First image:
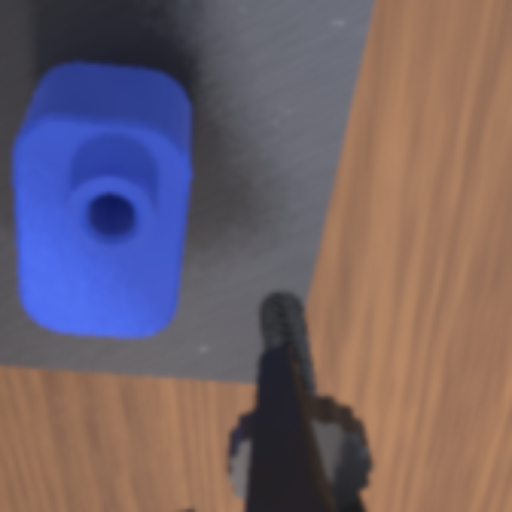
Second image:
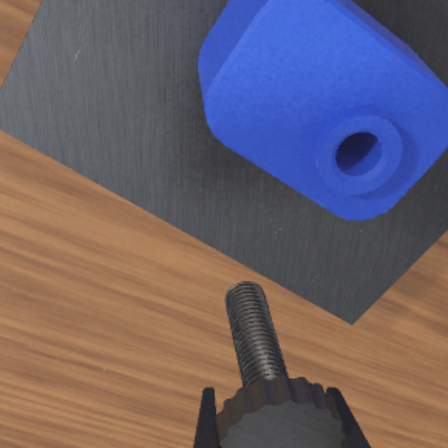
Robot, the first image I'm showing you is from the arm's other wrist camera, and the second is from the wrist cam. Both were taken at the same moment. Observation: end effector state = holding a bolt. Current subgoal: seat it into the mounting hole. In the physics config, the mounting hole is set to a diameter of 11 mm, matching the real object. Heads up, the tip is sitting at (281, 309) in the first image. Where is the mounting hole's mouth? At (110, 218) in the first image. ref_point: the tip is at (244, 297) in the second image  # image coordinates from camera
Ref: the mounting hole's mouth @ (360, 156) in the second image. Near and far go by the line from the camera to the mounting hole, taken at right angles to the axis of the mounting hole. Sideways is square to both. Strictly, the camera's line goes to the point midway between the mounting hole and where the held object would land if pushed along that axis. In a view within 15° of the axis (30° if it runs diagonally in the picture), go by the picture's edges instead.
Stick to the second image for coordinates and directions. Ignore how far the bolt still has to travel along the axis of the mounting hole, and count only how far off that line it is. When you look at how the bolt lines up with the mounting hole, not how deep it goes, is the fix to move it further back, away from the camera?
No
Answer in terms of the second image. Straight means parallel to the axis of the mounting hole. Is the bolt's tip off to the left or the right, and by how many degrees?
The left, 2°
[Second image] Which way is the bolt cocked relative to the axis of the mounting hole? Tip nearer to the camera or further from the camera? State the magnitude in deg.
1° nearer
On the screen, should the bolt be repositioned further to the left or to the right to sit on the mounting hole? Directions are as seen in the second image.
It should be repositioned further to the right.
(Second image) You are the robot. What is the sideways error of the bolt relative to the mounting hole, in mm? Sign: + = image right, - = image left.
-35.7 mm
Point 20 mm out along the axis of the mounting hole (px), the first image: (102, 268)
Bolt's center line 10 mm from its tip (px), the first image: (284, 336)
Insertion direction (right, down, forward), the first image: [-0.01, -0.64, 0.77]
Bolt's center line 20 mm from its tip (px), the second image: (257, 350)
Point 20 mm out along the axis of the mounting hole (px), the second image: (381, 197)
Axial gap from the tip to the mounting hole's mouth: 17.7 mm
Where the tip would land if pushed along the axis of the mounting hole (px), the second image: (237, 257)
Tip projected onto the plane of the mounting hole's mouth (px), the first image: (274, 263)
